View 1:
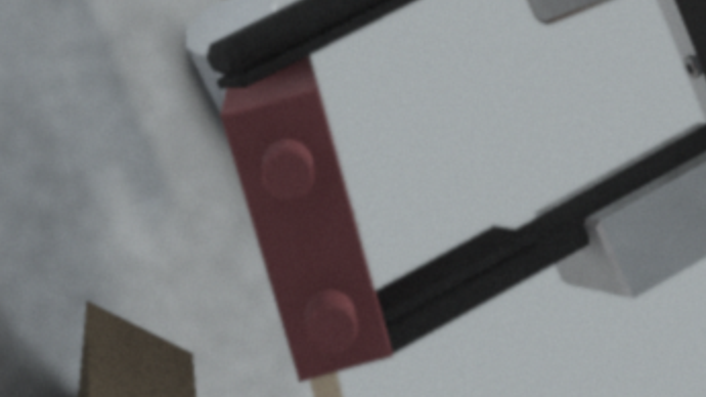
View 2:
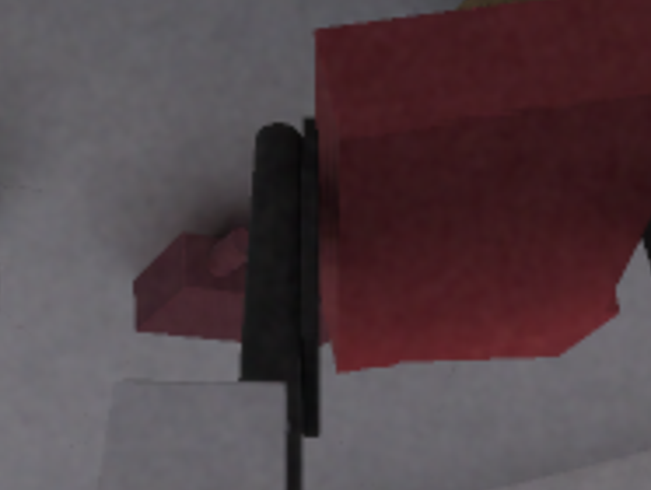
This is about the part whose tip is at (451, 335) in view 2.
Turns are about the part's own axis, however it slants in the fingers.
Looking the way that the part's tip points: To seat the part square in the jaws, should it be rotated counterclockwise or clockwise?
Clockwise
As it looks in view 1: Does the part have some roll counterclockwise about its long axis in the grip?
No
